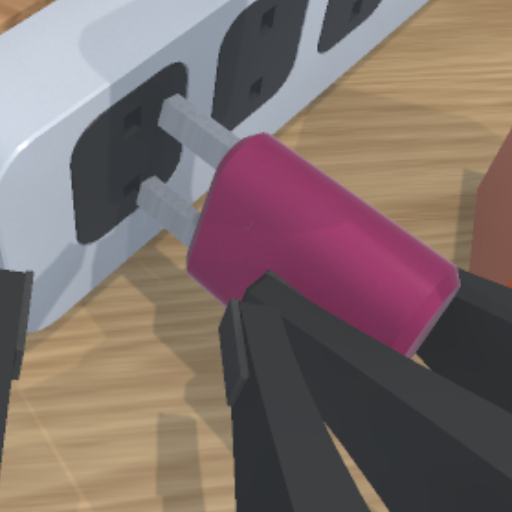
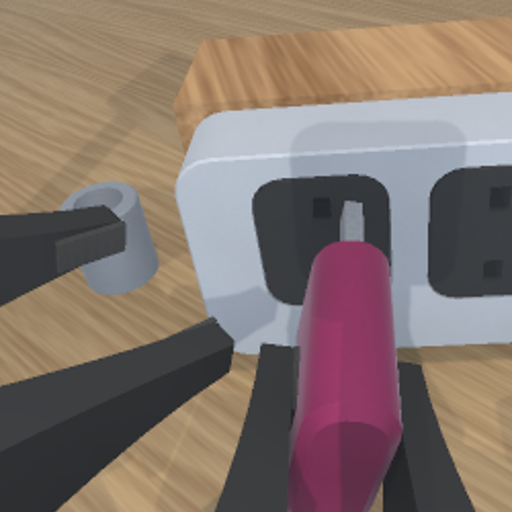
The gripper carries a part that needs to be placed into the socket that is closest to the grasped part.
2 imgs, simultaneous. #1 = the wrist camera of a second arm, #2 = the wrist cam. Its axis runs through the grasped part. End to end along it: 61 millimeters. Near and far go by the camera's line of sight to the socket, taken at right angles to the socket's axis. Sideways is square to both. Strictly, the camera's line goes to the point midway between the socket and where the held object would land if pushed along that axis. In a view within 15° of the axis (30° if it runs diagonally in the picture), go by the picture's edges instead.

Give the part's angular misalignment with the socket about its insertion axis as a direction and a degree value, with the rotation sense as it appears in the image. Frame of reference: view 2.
clockwise 15 deg

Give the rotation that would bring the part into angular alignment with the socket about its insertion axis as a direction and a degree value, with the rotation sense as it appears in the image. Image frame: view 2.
anticlockwise 15 deg

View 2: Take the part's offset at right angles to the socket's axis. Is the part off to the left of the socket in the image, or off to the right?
It's off to the right.

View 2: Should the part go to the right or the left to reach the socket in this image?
The left

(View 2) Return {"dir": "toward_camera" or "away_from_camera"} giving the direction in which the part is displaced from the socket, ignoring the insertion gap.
{"dir": "toward_camera"}
